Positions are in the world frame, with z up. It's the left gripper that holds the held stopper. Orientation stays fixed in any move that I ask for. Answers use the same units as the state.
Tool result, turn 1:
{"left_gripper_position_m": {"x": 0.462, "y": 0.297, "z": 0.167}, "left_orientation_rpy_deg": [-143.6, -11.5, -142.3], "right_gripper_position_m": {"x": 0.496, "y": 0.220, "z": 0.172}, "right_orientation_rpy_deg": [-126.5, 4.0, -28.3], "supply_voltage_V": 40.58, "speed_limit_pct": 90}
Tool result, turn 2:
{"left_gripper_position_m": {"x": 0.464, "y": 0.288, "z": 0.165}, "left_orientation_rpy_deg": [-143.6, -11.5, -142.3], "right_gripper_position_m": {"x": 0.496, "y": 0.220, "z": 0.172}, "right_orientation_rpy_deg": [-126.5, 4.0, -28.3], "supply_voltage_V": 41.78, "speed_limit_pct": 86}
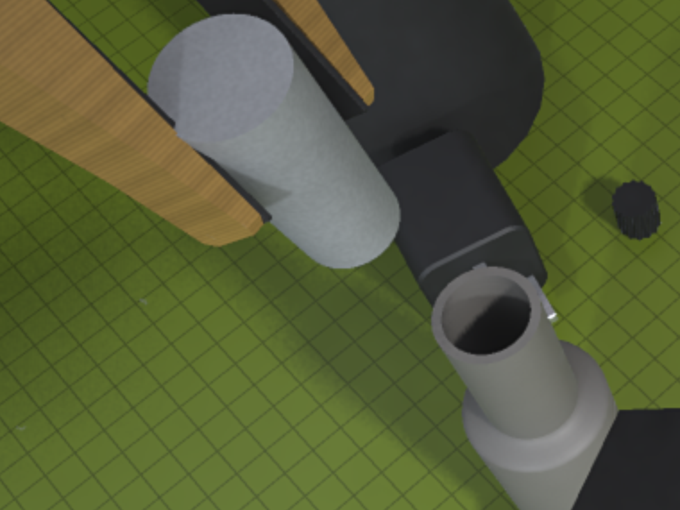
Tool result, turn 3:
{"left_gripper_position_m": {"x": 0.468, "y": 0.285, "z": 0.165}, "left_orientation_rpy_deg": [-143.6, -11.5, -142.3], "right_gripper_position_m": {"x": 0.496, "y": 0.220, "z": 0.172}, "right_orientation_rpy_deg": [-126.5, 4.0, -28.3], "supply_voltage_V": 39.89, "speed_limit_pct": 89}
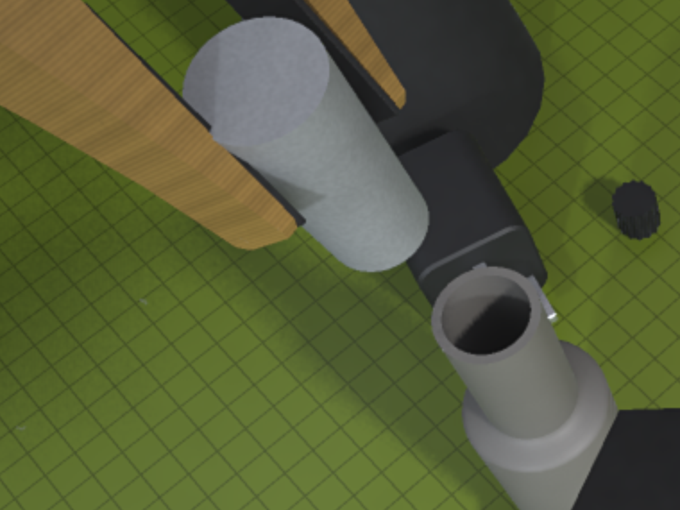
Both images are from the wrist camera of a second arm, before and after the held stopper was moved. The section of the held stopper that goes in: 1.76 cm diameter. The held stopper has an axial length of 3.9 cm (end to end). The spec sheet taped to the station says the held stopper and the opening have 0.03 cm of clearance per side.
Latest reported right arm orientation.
[-126.5, 4.0, -28.3]
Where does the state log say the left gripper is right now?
{"x": 0.468, "y": 0.285, "z": 0.165}
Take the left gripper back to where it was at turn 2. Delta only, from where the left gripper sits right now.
{"x": -0.004, "y": 0.003, "z": 0.000}
